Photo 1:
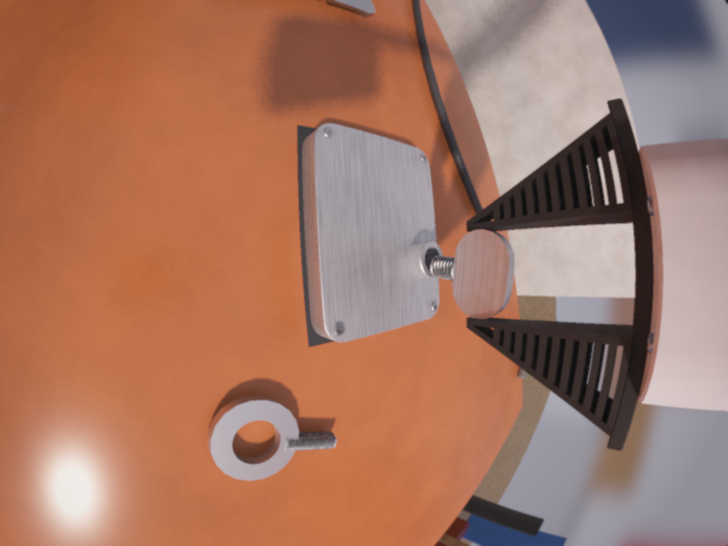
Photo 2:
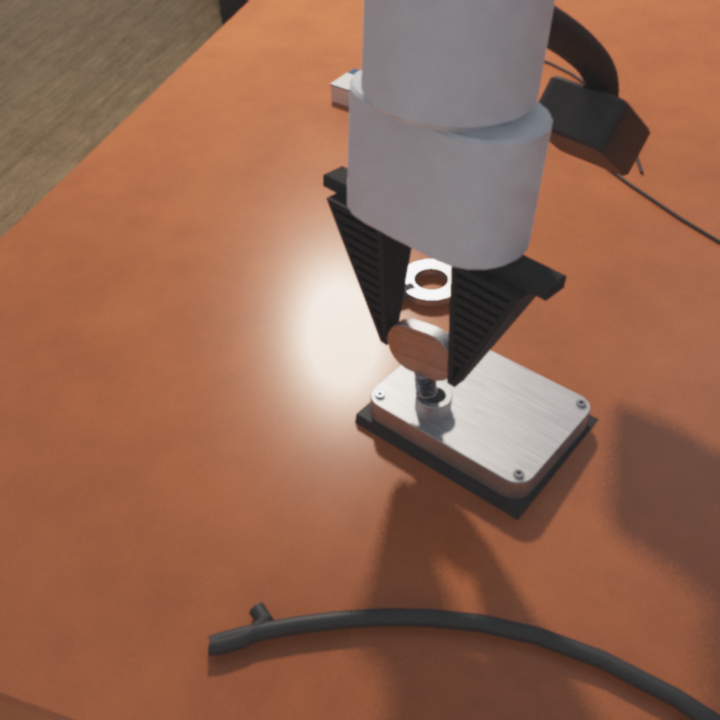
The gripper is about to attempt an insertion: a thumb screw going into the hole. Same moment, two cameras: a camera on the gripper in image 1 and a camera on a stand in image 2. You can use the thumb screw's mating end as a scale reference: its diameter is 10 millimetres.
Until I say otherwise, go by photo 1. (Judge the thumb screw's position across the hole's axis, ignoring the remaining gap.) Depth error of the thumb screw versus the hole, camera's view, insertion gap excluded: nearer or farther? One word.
farther
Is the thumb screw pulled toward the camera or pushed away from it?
pushed
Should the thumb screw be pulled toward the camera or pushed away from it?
pulled
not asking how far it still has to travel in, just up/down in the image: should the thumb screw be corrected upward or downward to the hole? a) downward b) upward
b
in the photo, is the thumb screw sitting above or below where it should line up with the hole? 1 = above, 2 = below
2
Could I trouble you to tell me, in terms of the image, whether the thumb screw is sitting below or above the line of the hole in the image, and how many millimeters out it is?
Below, 3.0 mm
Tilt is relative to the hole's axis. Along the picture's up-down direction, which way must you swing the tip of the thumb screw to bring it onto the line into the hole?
Downward
